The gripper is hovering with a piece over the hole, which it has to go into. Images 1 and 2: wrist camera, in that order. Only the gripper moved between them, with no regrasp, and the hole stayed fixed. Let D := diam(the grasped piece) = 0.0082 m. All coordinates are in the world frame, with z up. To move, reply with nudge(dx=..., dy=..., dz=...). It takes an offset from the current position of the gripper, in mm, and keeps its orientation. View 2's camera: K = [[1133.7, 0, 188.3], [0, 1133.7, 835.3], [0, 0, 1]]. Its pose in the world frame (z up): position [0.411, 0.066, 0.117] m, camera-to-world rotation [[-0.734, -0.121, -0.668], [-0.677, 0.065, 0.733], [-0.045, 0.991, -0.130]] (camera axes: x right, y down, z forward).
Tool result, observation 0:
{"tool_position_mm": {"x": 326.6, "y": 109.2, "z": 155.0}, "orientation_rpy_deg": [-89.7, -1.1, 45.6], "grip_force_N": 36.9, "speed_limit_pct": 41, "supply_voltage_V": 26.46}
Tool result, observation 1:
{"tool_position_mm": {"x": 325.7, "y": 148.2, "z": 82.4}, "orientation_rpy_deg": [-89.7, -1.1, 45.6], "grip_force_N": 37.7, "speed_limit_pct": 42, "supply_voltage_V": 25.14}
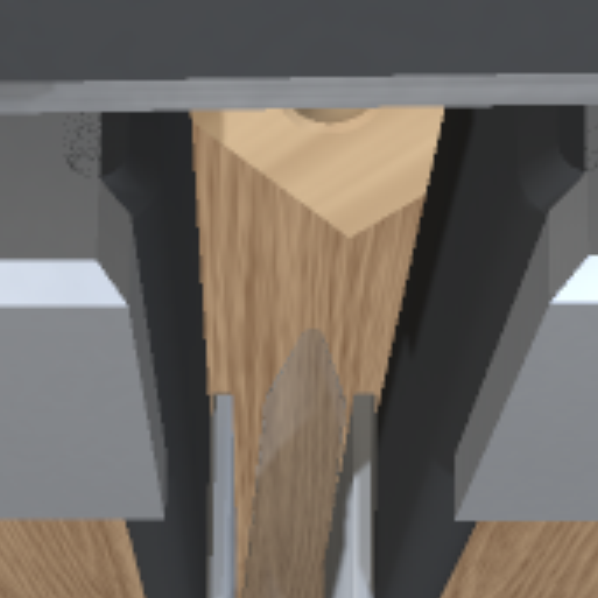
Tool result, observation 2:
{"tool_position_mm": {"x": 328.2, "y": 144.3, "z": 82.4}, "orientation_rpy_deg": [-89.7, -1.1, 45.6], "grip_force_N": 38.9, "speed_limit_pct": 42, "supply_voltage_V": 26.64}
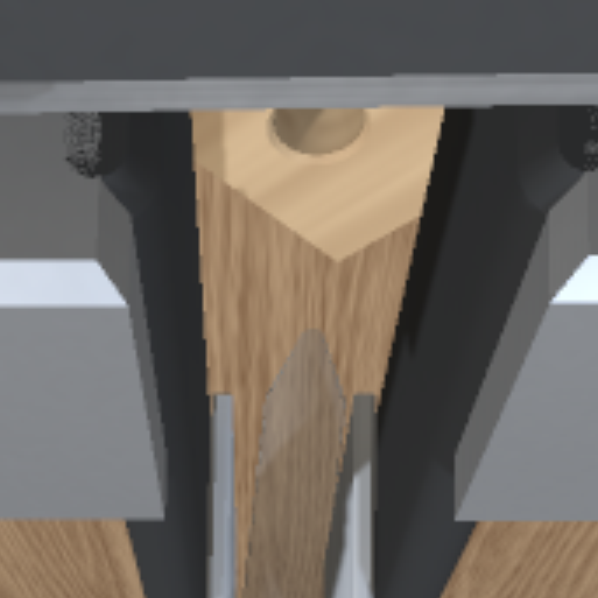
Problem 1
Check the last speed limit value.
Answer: 42%
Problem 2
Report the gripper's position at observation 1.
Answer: {"x": 325.7, "y": 148.2, "z": 82.4}
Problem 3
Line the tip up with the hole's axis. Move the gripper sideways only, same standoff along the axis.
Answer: nudge(dx=0.6, dy=-0.4, dz=0.0)
